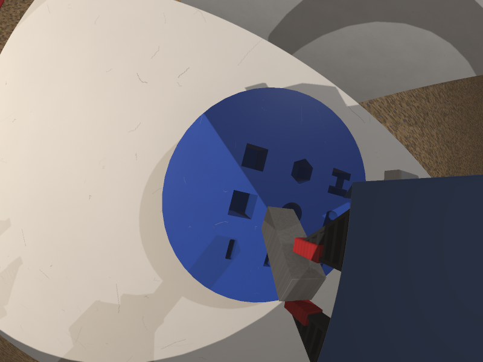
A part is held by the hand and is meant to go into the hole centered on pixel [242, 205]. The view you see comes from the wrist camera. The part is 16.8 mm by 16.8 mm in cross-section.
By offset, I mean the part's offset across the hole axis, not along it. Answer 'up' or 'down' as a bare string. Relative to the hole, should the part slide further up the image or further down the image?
up
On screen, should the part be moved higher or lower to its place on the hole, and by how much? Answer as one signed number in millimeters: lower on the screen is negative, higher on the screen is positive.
+3 mm
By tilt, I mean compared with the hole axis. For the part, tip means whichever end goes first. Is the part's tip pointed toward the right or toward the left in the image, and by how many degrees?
Toward the right, 9°
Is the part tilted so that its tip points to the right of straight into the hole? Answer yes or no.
yes
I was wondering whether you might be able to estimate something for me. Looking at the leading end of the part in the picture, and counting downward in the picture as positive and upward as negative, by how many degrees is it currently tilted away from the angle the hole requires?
-20°
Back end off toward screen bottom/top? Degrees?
Toward screen bottom, 20°
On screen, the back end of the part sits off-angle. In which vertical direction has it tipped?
Down
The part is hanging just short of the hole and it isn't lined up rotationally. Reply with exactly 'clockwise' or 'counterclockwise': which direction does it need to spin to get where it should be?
clockwise
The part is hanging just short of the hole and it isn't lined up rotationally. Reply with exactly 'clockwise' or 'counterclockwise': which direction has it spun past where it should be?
counterclockwise
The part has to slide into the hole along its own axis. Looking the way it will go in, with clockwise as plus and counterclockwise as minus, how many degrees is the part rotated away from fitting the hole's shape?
-7°
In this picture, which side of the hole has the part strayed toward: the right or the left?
It has strayed toward the right.
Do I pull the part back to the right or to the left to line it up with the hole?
left
